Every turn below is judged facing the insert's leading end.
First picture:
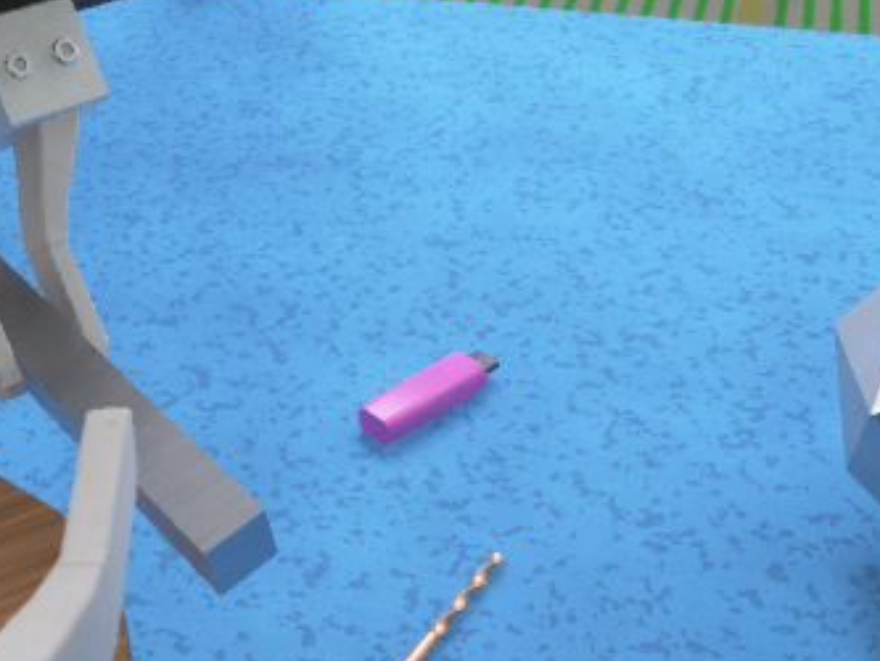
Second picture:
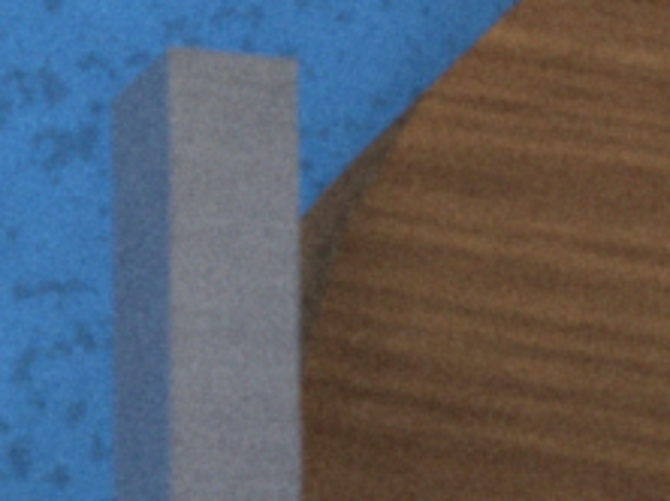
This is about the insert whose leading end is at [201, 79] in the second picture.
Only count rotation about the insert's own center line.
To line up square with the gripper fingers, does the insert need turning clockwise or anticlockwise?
clockwise
